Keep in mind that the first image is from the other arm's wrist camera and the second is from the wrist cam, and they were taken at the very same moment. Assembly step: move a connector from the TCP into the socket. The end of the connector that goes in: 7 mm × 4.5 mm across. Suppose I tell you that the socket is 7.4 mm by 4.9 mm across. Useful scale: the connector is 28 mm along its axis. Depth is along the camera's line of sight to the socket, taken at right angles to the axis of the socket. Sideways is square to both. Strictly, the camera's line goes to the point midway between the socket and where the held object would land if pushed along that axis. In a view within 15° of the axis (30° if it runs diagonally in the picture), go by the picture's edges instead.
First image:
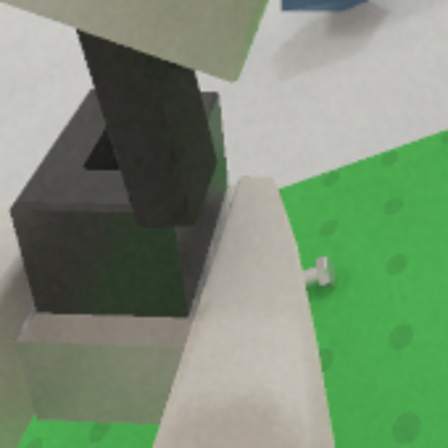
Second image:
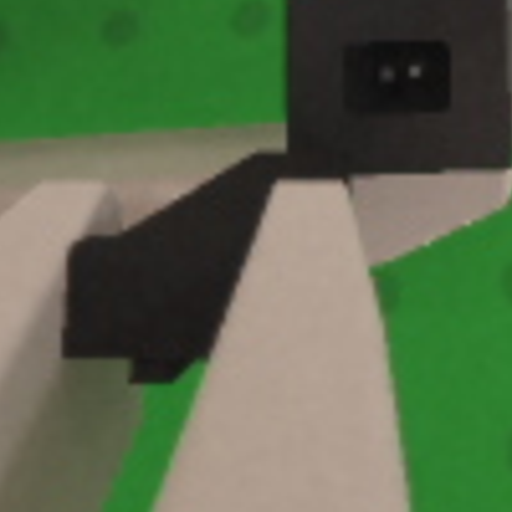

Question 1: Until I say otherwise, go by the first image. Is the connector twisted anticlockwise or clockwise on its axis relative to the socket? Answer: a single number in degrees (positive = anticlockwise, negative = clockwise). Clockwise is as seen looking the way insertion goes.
-2.0

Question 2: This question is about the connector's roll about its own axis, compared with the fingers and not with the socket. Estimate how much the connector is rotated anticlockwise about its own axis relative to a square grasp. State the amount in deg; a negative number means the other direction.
0.0

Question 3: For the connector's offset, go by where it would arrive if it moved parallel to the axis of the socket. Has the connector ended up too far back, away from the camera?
No

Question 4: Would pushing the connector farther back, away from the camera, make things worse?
No

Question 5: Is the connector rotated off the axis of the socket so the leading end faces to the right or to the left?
right
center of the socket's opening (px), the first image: x=125, y=140
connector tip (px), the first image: x=180, y=194
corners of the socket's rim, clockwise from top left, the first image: x=113, y=113, x=165, y=114, x=138, y=171, x=80, y=169
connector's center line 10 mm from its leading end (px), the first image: x=151, y=90
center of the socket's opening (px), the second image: x=396, y=77
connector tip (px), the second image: x=300, y=186
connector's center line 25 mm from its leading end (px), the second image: x=172, y=287
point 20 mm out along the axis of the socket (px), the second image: x=331, y=162
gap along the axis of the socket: 0 mm
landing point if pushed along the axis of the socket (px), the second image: x=302, y=184
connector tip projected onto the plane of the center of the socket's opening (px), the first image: x=180, y=198

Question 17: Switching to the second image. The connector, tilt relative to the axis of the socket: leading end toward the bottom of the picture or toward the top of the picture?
down

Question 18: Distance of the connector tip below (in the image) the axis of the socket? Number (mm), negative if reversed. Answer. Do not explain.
7

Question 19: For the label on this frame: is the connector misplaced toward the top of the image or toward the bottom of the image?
Bottom
